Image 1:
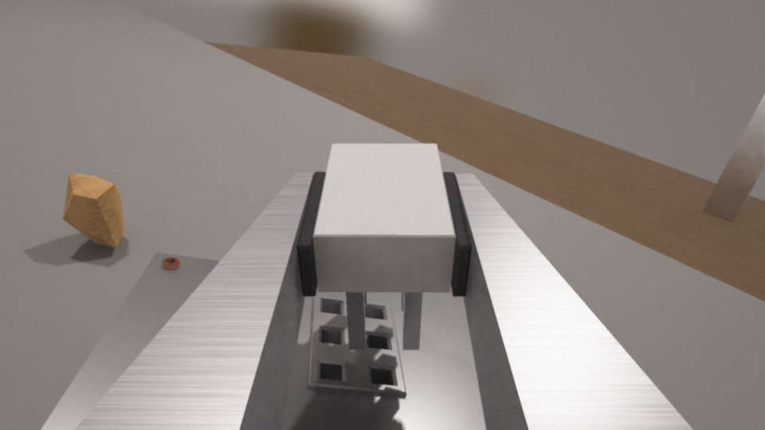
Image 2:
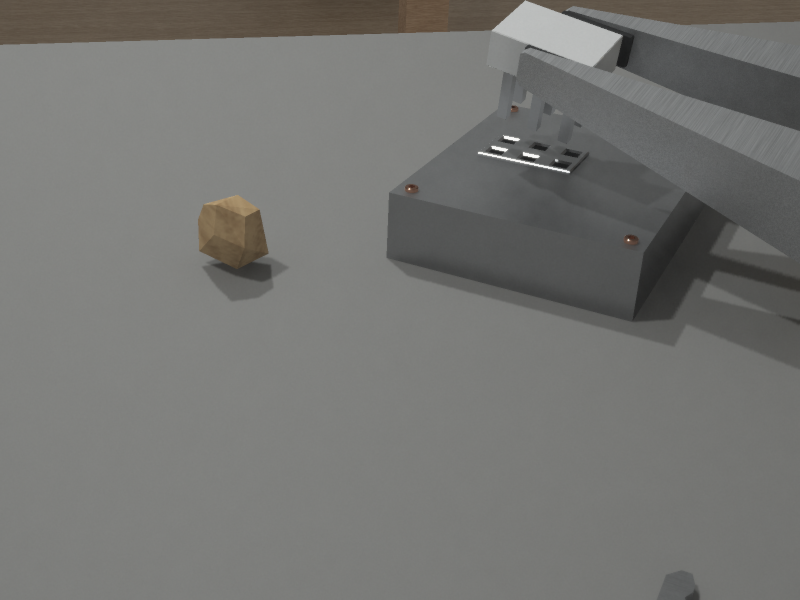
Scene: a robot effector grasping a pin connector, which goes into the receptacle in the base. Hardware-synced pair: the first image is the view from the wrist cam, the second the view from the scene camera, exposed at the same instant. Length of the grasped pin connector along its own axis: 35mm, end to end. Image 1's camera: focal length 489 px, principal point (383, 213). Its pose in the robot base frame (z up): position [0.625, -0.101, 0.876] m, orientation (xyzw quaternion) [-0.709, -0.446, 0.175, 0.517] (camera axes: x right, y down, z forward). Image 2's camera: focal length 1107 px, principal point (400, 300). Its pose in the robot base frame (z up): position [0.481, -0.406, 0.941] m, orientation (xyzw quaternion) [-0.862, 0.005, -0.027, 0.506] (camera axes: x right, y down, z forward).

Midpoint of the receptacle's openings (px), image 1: (355, 337)
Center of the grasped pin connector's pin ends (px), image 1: (384, 305)
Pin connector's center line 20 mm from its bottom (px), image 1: (384, 240)
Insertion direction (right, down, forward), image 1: [-0.21, 0.89, 0.40]
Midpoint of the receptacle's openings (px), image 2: (534, 151)
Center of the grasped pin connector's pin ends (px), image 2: (541, 119)
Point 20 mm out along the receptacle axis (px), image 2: (539, 97)
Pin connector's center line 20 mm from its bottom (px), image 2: (550, 71)
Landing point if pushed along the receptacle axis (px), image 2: (538, 147)
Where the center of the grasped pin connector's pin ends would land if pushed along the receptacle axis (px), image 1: (375, 339)
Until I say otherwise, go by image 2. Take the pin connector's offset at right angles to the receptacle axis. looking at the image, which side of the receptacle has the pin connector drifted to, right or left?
right
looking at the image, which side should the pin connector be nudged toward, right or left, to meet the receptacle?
left
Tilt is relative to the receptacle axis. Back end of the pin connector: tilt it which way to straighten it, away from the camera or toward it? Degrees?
Away from the camera, 15°
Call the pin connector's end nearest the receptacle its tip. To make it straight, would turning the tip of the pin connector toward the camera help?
Yes
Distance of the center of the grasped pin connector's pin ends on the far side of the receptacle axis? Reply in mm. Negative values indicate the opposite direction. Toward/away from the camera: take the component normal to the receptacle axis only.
+5.0
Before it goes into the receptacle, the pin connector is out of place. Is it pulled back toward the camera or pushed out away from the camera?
Pushed out
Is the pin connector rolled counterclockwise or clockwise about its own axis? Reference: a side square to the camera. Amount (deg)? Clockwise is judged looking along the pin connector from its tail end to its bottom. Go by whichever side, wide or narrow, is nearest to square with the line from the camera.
20 degrees clockwise
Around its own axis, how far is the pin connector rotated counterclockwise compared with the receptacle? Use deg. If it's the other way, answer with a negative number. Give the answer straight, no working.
-4
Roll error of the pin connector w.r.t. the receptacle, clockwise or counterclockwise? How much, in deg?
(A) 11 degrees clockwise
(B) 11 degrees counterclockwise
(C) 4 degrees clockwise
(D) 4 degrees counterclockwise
C
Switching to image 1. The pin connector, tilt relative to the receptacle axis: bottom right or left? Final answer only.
Right
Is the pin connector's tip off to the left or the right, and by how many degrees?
The right, 11°
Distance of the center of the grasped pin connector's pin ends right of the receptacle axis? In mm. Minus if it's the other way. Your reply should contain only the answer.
+5.0
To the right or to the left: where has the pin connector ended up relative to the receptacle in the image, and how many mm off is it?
To the right, 5.0 mm
